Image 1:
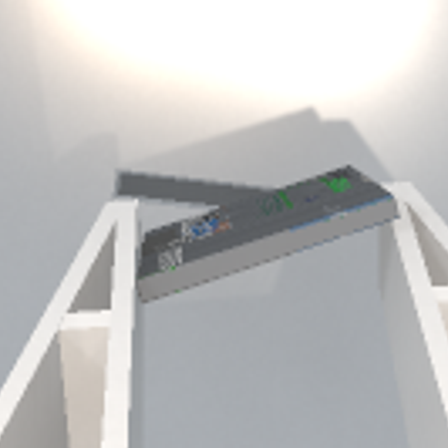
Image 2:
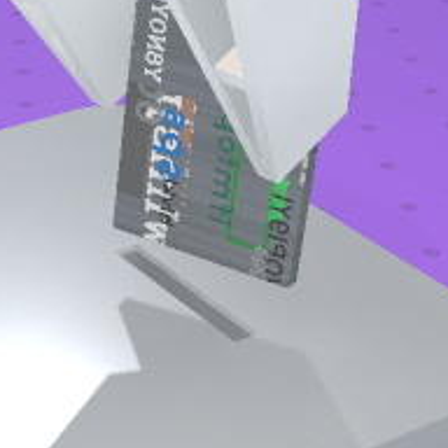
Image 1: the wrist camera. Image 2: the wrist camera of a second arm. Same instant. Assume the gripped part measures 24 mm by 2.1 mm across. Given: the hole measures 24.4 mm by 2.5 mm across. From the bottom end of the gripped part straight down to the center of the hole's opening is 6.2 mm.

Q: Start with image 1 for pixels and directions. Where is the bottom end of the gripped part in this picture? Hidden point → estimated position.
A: (250, 207)
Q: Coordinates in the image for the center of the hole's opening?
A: (223, 196)
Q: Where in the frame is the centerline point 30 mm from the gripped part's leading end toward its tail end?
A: (268, 245)
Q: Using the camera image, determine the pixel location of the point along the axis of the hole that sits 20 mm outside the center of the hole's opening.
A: (228, 241)
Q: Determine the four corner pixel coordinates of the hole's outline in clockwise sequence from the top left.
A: (120, 173), (328, 198), (325, 219), (117, 195)
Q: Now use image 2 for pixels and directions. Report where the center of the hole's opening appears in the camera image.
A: (183, 290)
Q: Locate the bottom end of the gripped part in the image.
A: (202, 255)
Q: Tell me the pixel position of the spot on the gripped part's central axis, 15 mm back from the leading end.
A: (217, 137)
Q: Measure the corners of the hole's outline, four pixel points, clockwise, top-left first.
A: (119, 252), (136, 247), (252, 332), (235, 338)
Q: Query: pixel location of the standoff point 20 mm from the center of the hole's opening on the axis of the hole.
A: (187, 141)
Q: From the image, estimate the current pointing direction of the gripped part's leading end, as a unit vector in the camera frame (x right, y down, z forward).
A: [-0.09, 0.90, 0.43]
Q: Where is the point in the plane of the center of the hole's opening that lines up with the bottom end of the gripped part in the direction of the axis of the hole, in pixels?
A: (200, 299)
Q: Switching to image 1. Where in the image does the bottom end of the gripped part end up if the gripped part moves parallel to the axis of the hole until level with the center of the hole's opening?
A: (248, 194)
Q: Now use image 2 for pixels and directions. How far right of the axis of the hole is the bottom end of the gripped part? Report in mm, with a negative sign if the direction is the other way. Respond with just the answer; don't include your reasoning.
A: 2.1
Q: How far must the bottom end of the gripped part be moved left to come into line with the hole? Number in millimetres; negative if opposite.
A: 2.1
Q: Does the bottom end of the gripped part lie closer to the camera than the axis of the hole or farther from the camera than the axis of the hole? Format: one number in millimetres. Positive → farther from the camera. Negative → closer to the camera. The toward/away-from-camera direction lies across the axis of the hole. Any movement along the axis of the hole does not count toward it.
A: -1.9
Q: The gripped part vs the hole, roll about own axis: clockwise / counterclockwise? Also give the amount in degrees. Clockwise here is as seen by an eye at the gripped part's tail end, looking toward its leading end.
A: counterclockwise, 24°
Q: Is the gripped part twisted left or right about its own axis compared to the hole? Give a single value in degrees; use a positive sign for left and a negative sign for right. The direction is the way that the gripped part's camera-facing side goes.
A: -24
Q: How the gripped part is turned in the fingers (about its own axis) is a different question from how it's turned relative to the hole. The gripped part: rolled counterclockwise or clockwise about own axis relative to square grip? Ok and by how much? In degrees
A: counterclockwise, 14°
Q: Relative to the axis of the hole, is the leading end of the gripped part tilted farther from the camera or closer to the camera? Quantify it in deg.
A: closer, 5°
